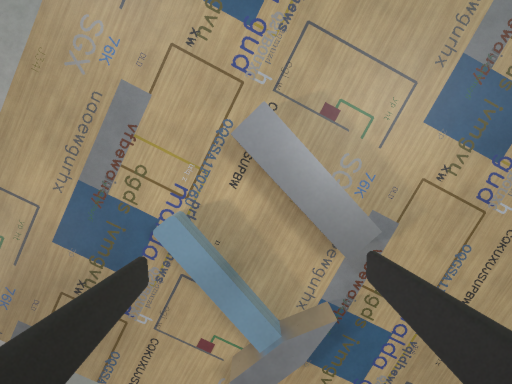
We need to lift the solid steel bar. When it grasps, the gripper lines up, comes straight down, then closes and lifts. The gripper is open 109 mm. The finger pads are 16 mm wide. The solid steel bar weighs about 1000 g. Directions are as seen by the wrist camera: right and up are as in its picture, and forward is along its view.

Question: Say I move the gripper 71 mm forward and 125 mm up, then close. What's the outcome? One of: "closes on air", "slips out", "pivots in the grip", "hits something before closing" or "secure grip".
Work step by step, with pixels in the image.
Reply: Open fingertips: (189, 85) and (324, 82)
Their height above the table: 18 mm
Way in: clear.
Between the pads: nothing. They close 7 mm to the side of it.
Answer: closes on air
